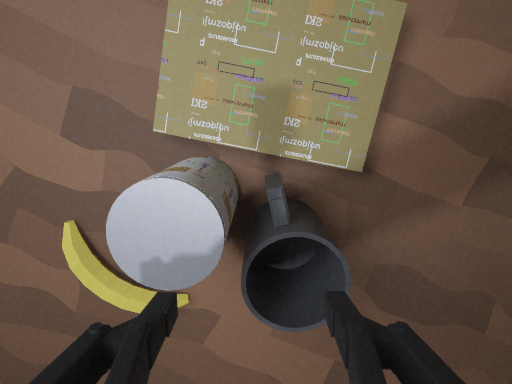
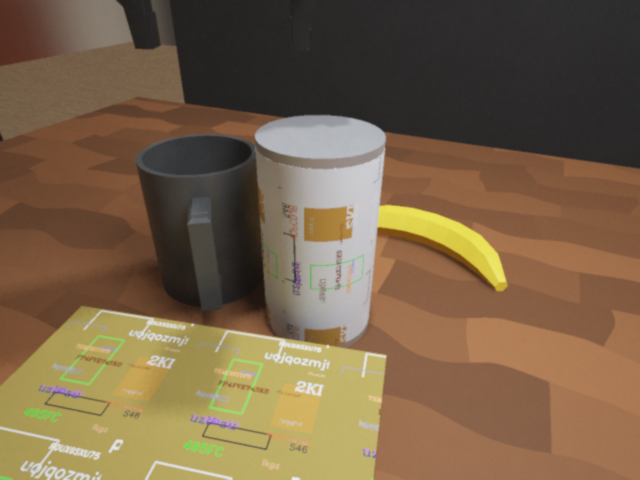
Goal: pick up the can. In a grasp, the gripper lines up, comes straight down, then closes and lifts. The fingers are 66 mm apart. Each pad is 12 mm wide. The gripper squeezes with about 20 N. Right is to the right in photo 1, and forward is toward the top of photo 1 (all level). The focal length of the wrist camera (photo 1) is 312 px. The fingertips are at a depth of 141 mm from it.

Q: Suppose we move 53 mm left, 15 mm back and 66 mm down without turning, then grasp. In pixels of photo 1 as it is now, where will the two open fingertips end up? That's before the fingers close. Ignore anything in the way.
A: (125, 267) and (223, 267)

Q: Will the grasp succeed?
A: No.

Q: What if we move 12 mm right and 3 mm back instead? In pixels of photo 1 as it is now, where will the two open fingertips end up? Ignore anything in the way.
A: (204, 308) and (350, 308)

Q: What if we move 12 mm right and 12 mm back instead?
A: (205, 327) and (350, 327)

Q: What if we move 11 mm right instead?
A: (202, 303) and (349, 303)

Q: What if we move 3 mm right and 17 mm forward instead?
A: (182, 268) and (333, 267)
